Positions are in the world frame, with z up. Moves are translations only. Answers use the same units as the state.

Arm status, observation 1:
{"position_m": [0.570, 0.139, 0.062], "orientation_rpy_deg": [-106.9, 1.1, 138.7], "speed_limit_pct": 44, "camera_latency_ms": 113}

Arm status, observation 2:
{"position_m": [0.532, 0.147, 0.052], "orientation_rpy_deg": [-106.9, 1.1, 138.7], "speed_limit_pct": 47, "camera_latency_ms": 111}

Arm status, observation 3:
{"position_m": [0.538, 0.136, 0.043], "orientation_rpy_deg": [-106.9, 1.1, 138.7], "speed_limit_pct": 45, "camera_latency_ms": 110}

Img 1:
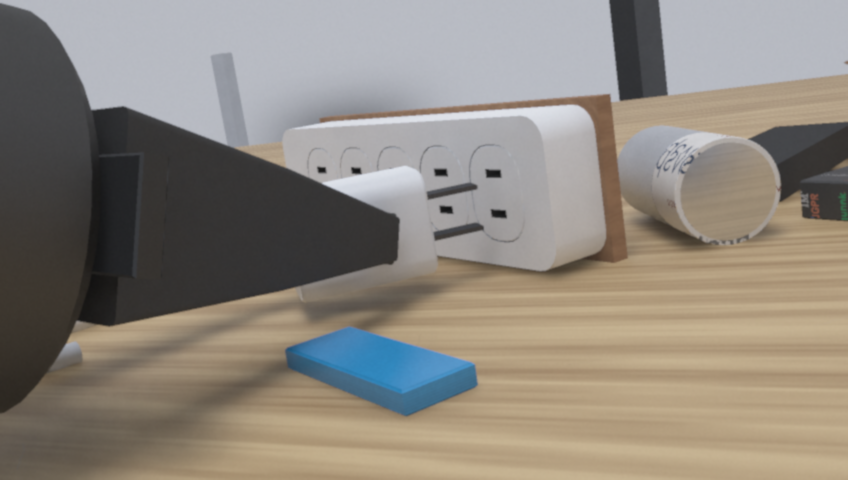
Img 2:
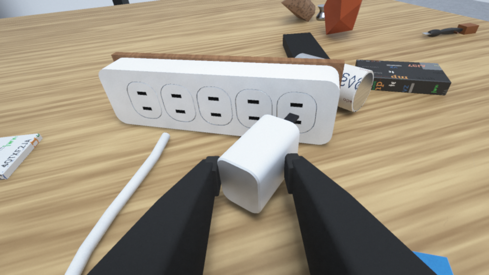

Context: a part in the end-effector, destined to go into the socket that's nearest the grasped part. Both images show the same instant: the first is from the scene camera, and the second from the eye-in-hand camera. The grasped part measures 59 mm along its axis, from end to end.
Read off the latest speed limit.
45%
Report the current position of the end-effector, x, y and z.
[0.538, 0.136, 0.043]
